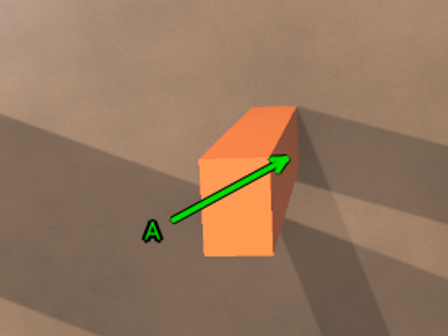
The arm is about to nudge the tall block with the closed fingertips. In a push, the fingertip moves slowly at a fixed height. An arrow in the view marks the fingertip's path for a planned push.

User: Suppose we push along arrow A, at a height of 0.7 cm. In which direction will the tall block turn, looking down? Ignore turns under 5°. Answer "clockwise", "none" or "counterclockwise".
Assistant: counterclockwise
